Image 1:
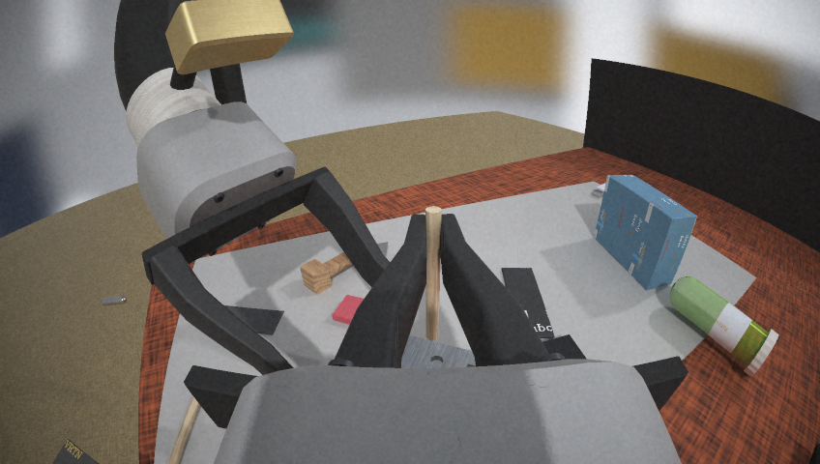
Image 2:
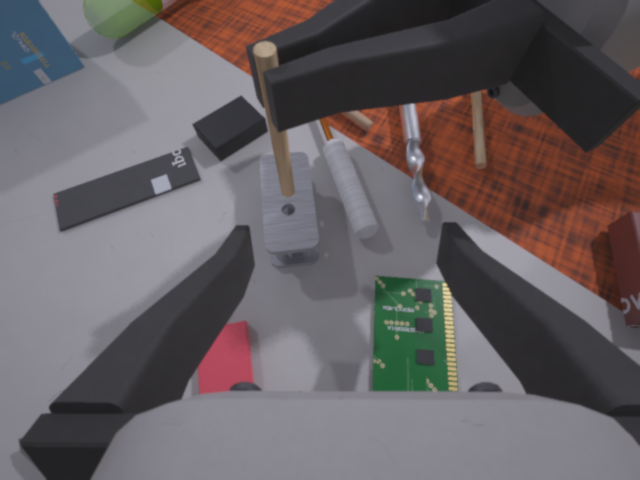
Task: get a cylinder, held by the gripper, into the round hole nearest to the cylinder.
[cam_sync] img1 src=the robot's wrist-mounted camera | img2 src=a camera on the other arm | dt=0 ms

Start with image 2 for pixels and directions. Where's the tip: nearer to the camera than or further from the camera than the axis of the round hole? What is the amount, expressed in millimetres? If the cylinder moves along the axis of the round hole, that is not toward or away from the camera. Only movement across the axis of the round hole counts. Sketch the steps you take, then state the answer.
Image 2: tip at (288, 191), round hole at (288, 209)
Image 1: tip at (432, 336), round hole at (436, 360)
Let g be the gap along the axis, d the offset away from image 2's camera, and s the offset to the right in image 2
s ≈ 1.2 mm
In image 2 it looks 7.4 mm out along the axis: 0.5 g + 0.86 d - 0.01 s = 7.4
In image 1 it looks 11.3 mm out along the axis: 0.63 g - 0.19 d - 0.75 s = 11.3
Solving: g = 18.7 mm, d = -2.2 mm
Final answer: nearer, 2.2 mm

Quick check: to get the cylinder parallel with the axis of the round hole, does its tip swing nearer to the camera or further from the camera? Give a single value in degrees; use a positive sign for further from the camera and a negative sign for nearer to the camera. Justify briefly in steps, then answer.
If it were straight, the cylinder would be seen about 33° from end-on
It's seen about 33° from end-on
Its top leans 33 - 33 = 0°
Final answer: 0
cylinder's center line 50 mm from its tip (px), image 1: (433, 245)
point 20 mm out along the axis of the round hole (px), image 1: (437, 333)
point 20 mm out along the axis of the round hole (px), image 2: (284, 185)
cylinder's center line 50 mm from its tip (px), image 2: (272, 96)
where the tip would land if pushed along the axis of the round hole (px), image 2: (291, 213)
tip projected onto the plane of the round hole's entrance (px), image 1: (431, 361)

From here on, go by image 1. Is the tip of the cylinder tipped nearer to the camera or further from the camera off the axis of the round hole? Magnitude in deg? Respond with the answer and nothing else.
0°
